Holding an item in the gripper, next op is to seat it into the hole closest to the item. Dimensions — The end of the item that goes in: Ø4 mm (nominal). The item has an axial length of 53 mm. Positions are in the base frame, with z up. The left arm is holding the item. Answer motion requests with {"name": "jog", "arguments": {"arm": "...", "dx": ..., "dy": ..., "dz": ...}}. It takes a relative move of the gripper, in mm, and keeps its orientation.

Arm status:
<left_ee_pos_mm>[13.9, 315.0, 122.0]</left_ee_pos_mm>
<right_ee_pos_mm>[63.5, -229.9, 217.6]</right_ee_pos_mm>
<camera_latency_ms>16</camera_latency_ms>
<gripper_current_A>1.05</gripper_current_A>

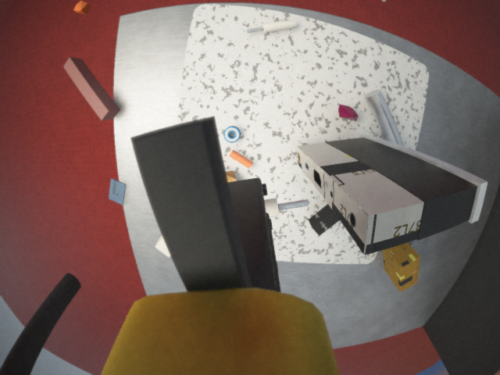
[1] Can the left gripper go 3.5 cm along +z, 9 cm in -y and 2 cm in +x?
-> {"name": "jog", "arguments": {"arm": "left", "dx": 20.0, "dy": -90.0, "dz": 35.0}}
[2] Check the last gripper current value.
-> 1.05 A
